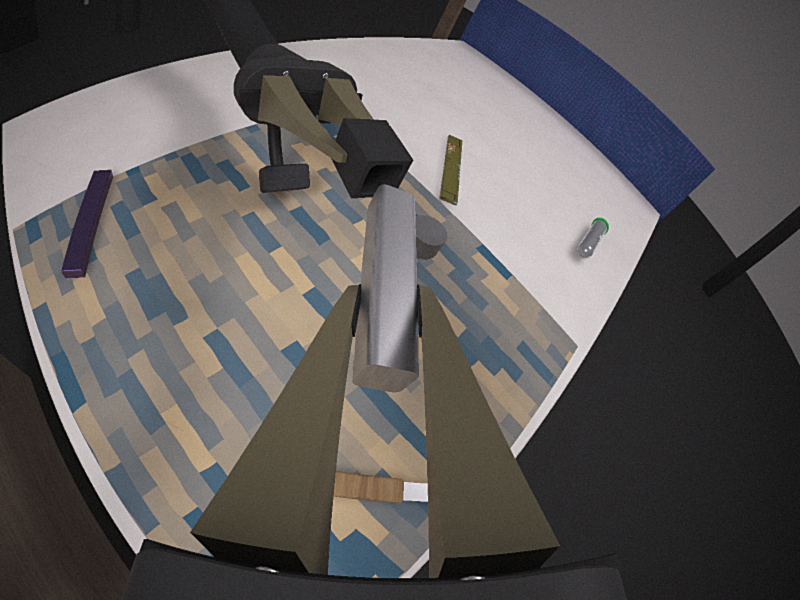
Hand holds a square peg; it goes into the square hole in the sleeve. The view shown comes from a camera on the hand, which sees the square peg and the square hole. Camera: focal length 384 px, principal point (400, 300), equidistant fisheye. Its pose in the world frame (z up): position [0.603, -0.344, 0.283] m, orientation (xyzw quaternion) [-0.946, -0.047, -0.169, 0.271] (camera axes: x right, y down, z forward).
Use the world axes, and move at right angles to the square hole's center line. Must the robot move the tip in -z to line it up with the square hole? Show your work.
Move right ≈ 2.2 mm, along [0.70, 0.34, 0.62]
Move away from the camera ≈ -2.4 mm, along [0.56, 0.28, -0.78]
z: 2.2 × 0.62 + -2.4 × -0.78 = 3.2 mm
Final answer: No
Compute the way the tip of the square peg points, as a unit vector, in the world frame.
[0.04, 1.00, -0.06]
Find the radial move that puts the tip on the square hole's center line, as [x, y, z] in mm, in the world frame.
[0.2, 0.1, 3.3]
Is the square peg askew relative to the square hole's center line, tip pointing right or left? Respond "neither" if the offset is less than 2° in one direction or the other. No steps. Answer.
Right
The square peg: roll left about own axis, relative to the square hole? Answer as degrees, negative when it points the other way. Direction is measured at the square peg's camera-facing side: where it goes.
-3
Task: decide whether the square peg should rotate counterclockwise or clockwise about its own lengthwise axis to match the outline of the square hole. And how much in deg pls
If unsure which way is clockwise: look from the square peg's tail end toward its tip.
Counterclockwise, 3°
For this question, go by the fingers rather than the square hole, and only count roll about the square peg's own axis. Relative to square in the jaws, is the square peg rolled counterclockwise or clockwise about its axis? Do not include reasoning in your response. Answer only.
Clockwise
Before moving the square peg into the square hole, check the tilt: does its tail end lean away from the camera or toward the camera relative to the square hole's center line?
Toward
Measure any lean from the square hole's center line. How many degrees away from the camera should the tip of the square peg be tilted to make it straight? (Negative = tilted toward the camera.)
-22°
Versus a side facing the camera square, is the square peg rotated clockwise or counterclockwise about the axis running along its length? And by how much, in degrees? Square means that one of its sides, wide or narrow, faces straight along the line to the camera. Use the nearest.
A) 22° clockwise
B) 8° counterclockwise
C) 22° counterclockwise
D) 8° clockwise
A
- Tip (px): (391, 203)
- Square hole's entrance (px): (382, 179)
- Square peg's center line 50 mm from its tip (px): (388, 275)
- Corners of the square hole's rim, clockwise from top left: (372, 165), (405, 165), (391, 192), (359, 194)
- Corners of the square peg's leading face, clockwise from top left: (380, 182), (417, 196), (400, 222), (365, 210)
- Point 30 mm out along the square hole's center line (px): (405, 220)
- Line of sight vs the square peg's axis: 40°
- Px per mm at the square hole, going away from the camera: 1.1
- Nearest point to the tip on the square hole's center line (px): (393, 199)
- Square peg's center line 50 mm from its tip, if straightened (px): (433, 280)
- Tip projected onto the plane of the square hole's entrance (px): (380, 183)
